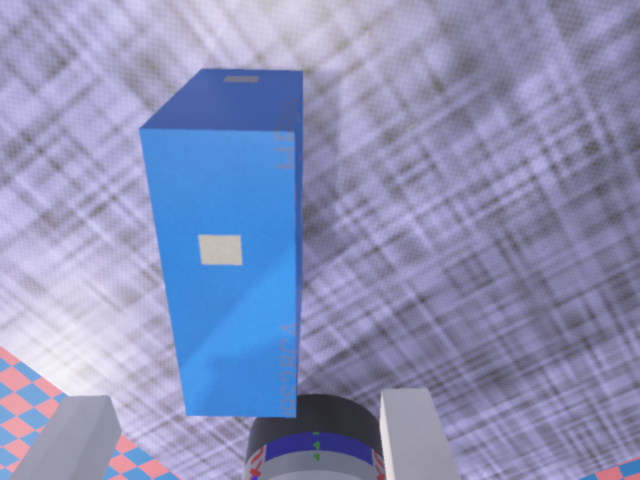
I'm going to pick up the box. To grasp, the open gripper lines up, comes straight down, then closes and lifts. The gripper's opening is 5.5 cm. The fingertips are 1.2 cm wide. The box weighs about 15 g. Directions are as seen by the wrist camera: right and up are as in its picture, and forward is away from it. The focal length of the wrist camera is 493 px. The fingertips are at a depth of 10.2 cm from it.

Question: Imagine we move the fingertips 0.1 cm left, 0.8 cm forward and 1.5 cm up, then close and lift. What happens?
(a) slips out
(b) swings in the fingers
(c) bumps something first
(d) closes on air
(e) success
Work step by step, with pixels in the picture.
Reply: Open fingertips: (127, 333) and (371, 327)
Their height above the table: 2.8 cm
Way in: clear.
The fingers overlap it by 1.6 cm from their tips.
Width at the pads: 2.2 cm
Once gripped, the pads press on it head-on.
Weight: about 15 g
Center of mass: (247, 236), 2.1 cm horizontally from the middle of where it's gripped
The pads can hold that.
Answer: e
